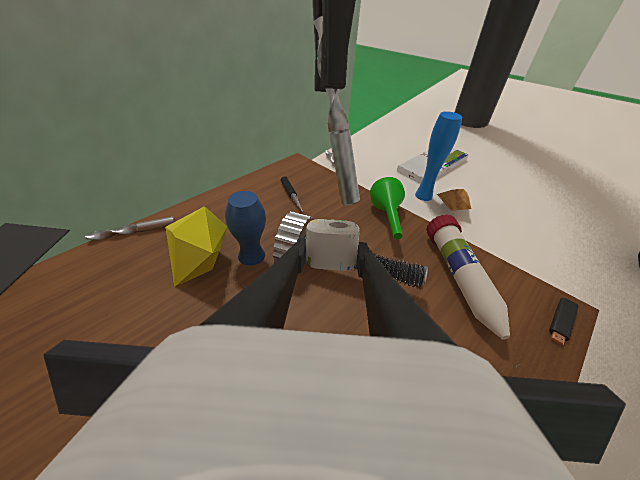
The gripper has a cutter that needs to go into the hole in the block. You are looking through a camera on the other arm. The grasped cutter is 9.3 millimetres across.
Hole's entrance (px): (338, 225)
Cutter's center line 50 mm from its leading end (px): (332, 89)
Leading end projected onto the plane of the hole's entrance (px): (348, 226)
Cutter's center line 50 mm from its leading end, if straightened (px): (360, 87)
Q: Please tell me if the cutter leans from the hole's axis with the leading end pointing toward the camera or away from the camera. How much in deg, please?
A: Away, 5°
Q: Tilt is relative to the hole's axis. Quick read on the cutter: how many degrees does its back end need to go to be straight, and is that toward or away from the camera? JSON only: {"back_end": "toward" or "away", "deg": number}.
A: {"back_end": "away", "deg": 5}
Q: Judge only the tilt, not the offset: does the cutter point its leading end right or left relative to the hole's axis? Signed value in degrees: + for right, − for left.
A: +13
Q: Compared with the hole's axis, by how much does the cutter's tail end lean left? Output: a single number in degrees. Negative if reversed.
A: +13
